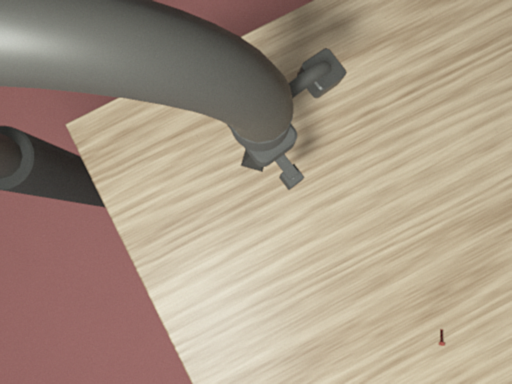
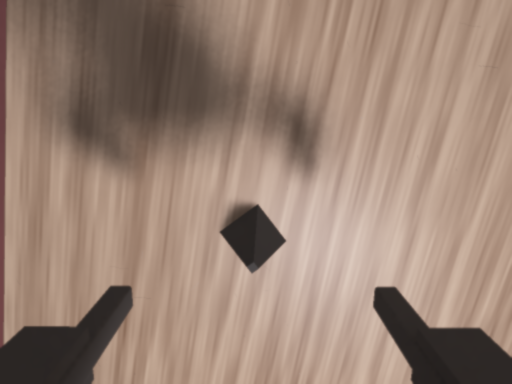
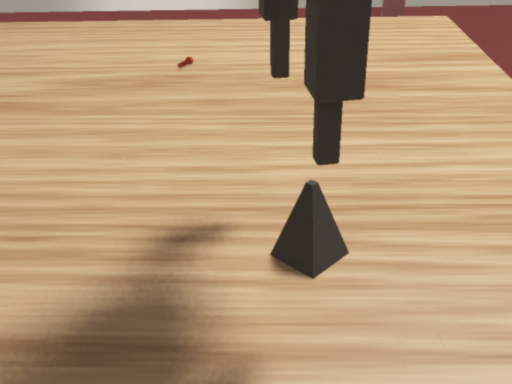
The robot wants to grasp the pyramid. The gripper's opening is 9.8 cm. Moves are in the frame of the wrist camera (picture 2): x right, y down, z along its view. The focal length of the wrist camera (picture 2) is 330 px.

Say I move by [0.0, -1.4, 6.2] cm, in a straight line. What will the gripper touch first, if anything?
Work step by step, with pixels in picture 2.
Path of the gripper's tip: [253, 296] to [253, 239]
Height above the table: 8.9 cm to 2.6 cm
Nothing is in the way.
Answer: Nothing
